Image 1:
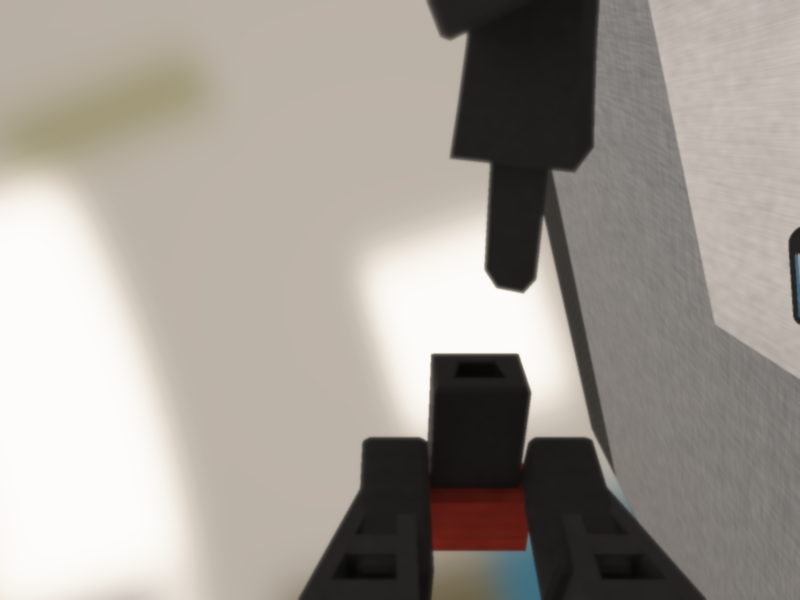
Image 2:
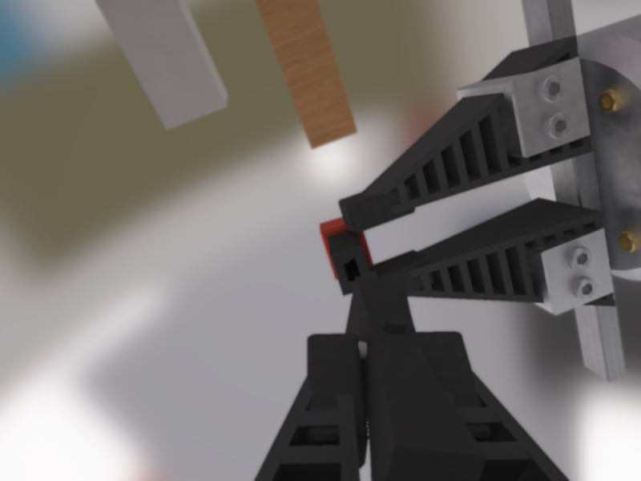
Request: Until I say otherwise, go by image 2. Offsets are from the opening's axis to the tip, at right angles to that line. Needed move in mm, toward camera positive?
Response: -2 mm
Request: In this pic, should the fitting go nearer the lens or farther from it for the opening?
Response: Farther
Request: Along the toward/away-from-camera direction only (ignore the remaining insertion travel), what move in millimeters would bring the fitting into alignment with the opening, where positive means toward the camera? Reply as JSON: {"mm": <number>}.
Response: {"mm": -2}
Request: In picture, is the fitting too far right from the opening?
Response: Yes
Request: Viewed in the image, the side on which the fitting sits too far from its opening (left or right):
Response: Right
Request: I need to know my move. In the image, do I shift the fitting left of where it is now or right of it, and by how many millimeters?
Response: Left of it, 2 mm
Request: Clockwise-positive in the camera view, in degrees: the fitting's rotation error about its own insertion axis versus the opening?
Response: 26°
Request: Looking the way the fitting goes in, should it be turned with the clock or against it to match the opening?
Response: Against it
